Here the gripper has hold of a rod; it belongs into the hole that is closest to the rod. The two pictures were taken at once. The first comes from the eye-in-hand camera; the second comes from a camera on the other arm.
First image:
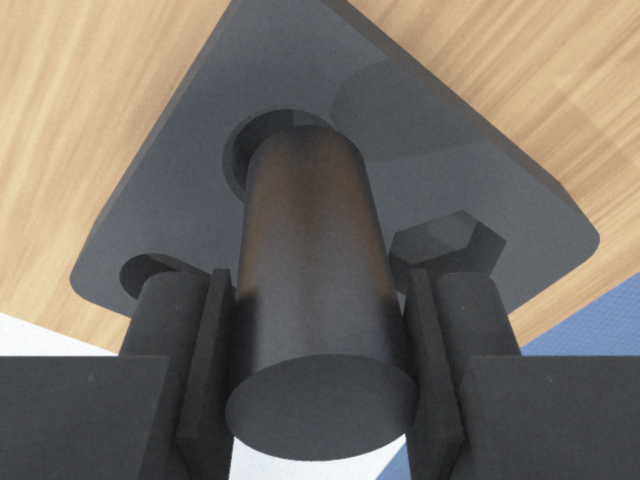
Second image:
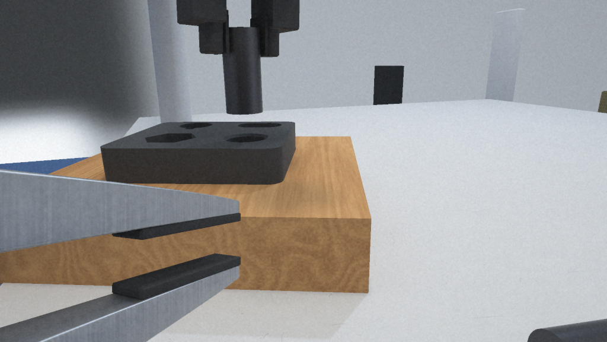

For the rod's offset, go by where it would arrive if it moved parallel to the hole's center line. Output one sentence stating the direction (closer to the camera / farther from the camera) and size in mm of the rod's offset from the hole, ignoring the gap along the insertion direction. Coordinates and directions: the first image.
The rod is 9.4 mm closer to the camera.
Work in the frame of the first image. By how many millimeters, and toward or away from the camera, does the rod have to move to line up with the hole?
9.4 mm away from the camera.
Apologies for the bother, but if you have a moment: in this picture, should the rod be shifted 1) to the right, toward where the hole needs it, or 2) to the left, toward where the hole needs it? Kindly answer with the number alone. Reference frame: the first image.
2
